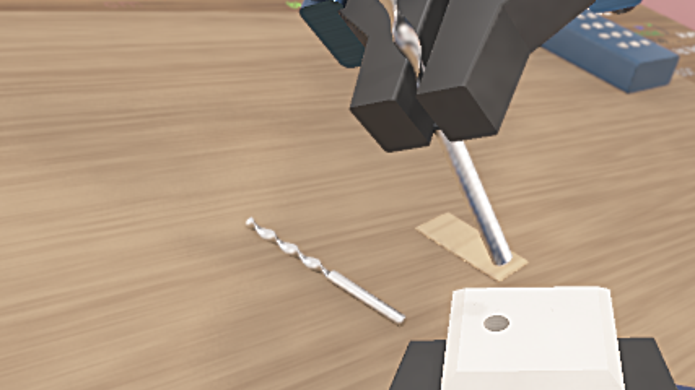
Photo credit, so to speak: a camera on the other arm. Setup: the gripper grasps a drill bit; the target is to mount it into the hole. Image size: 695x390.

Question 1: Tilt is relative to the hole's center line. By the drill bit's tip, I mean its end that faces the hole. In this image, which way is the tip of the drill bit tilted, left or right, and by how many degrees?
Right, 19 degrees
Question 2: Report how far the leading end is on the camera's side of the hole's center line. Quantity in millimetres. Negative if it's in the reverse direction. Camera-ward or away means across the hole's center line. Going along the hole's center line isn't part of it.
-2.3
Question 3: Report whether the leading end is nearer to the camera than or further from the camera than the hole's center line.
further
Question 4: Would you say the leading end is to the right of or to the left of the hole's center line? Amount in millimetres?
1.2 mm right
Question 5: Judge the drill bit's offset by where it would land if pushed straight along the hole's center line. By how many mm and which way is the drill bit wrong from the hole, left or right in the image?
1.2 mm right
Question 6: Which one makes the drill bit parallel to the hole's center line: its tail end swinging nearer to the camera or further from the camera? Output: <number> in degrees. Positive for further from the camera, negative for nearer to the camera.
-1
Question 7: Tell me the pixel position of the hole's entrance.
(496, 323)
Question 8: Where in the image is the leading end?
(503, 260)
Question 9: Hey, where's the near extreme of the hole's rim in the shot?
(496, 331)
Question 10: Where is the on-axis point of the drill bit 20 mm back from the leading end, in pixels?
(451, 142)
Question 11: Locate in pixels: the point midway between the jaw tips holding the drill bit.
(422, 121)
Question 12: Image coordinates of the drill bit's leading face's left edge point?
(492, 264)
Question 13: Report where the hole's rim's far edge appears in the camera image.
(496, 315)
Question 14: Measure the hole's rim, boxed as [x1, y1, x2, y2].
[483, 315, 509, 331]
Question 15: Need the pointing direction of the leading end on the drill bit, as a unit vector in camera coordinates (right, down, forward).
[0.33, 0.85, 0.42]
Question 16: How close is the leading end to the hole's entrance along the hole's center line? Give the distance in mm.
9.3 mm
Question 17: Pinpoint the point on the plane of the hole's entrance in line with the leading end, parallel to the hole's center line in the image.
(504, 312)
